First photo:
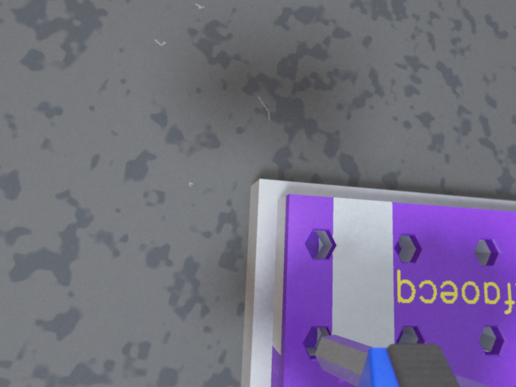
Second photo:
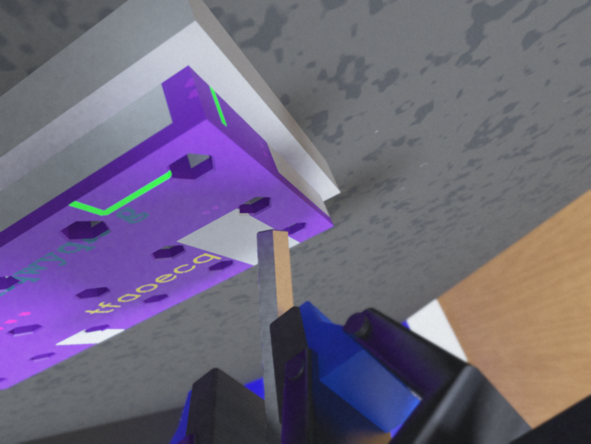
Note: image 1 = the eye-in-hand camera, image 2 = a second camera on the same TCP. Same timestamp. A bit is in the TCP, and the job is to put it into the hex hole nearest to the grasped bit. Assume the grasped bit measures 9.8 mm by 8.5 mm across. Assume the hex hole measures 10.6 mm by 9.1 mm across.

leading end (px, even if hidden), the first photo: (327, 351)
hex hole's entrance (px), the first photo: (320, 343)
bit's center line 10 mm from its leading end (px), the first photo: (354, 362)
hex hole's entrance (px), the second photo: (255, 206)
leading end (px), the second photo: (271, 232)
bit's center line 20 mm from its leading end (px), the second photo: (276, 305)
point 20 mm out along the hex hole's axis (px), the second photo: (277, 270)
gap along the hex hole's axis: 9 mm
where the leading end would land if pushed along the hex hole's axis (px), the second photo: (261, 204)
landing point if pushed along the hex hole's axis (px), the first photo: (314, 341)
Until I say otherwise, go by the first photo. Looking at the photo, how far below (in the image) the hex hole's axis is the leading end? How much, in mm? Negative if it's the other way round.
-1
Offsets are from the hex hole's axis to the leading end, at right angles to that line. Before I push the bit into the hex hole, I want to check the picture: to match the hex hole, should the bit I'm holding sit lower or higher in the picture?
lower
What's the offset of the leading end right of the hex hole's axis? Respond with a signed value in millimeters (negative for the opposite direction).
-2
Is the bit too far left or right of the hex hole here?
left
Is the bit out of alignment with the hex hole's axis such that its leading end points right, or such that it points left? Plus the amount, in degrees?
left, 17°
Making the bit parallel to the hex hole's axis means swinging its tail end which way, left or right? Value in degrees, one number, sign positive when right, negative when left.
-17
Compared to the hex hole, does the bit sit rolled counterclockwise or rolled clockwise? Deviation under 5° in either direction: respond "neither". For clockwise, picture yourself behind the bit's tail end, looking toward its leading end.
neither
